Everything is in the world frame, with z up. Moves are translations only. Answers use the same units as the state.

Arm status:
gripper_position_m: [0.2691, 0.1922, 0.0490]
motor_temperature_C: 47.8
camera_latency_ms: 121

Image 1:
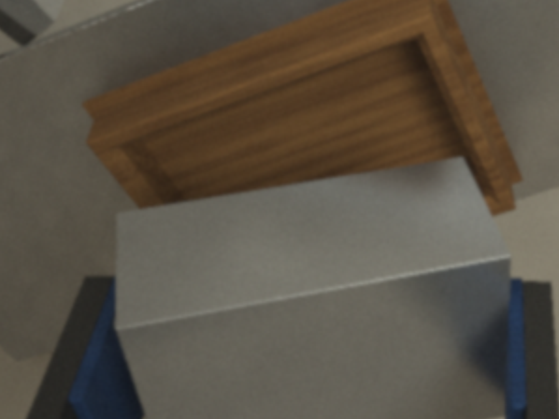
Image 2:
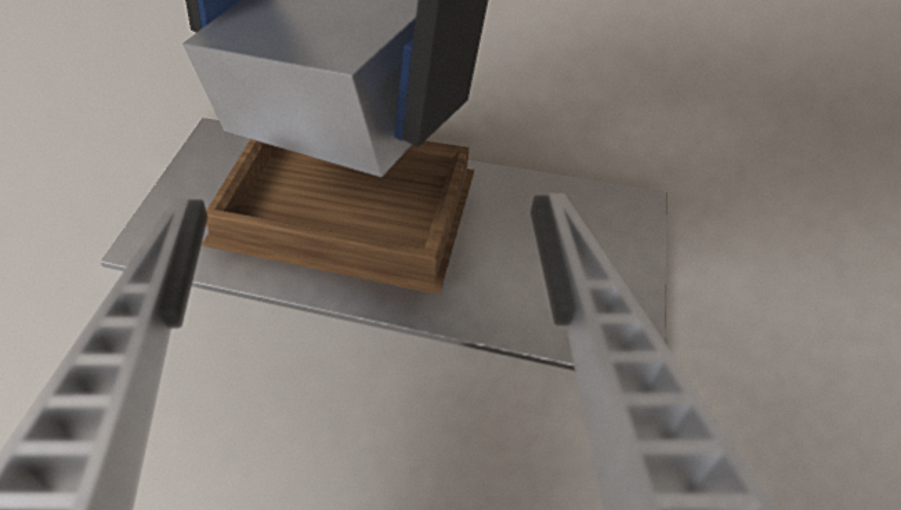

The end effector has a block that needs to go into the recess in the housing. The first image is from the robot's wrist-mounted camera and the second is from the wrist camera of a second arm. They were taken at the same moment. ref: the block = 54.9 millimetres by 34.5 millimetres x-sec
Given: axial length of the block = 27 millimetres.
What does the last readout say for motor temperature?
47.8 C
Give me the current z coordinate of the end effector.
0.0490
